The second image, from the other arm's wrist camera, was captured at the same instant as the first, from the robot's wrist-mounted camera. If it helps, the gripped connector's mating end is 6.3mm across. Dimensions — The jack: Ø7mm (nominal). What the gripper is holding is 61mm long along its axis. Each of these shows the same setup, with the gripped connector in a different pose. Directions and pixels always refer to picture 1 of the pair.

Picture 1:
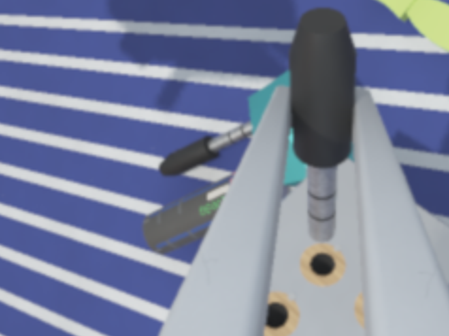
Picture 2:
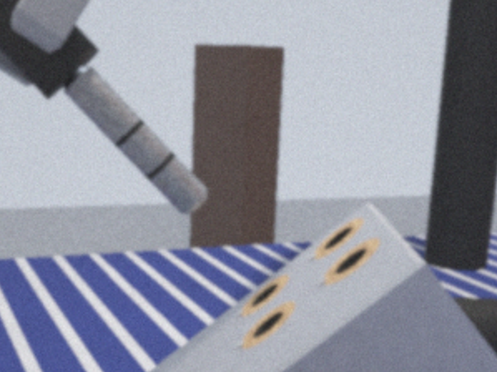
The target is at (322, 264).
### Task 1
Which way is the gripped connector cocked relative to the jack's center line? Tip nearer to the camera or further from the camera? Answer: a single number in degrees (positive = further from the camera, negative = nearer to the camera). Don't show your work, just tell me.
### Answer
-5
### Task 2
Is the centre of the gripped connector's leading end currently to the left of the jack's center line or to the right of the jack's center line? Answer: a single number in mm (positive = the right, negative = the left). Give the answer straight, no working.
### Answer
-0.4
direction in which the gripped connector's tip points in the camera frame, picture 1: [0.05, 0.76, 0.65]

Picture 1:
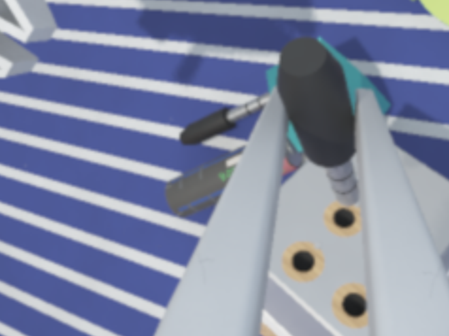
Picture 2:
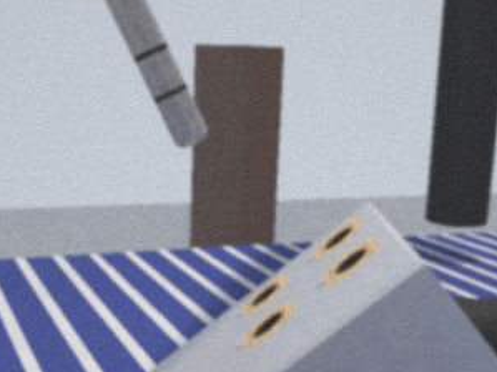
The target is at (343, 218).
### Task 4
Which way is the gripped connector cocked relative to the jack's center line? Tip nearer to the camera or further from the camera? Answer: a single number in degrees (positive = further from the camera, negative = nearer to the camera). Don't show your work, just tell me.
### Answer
11
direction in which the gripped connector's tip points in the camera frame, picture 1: [0.22, 0.53, 0.82]

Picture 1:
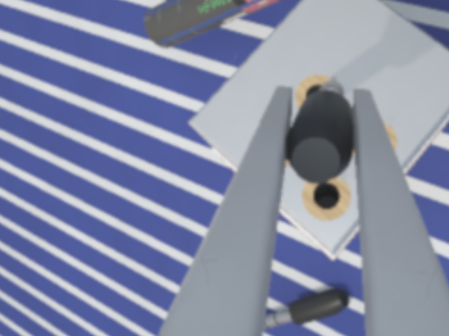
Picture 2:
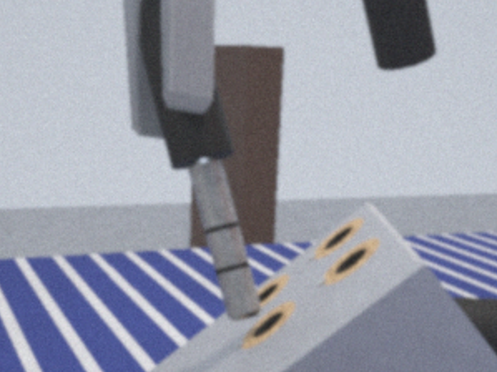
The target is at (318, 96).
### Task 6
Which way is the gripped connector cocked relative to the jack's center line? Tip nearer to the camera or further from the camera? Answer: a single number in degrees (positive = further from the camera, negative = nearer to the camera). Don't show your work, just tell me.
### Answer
28
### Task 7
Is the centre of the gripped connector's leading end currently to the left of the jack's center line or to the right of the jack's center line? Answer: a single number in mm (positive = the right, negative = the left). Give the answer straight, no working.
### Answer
3.8
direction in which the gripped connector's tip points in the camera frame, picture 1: [0.13, -0.17, 0.98]
